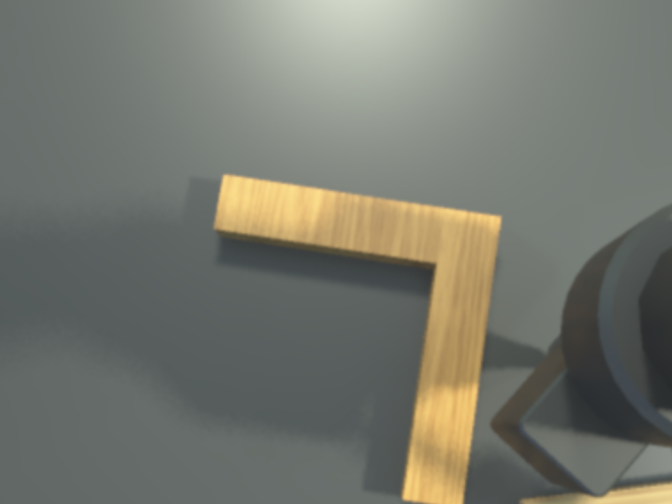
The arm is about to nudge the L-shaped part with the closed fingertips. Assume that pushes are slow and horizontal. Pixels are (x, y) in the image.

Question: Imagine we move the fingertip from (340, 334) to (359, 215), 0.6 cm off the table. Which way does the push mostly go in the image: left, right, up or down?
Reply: up

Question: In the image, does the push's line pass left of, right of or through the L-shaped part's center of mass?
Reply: Left of it

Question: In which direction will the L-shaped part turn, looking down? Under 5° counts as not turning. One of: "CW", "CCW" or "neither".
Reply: CW
